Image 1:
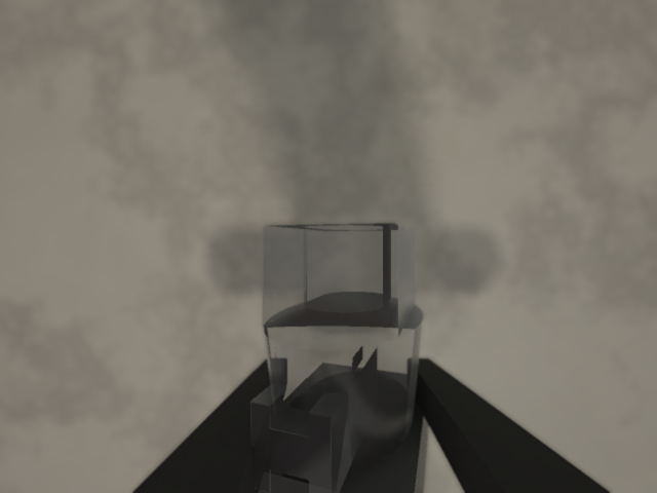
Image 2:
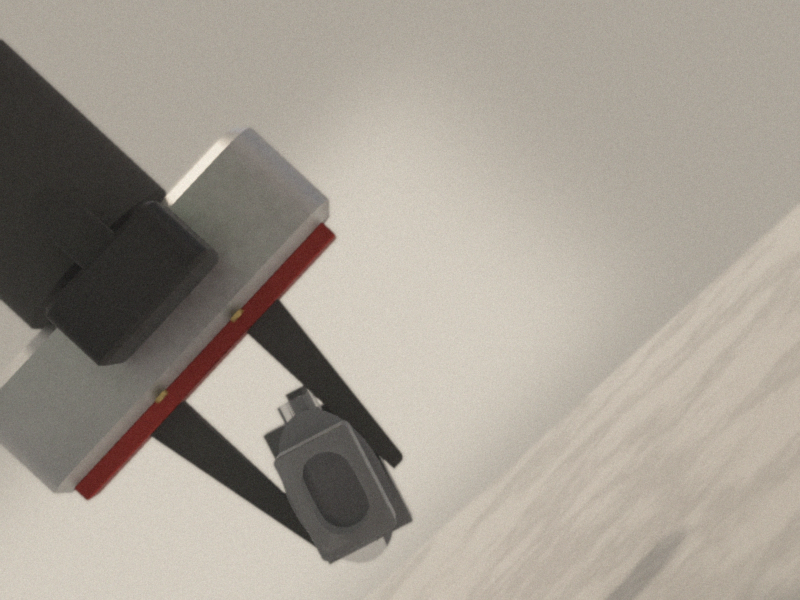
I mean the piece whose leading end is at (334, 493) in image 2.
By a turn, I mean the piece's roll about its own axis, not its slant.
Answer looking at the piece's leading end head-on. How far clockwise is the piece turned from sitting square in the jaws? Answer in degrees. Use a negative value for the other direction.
20

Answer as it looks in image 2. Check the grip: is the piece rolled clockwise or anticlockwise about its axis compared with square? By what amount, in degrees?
20° clockwise

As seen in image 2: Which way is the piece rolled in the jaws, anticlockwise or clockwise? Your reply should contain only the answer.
clockwise
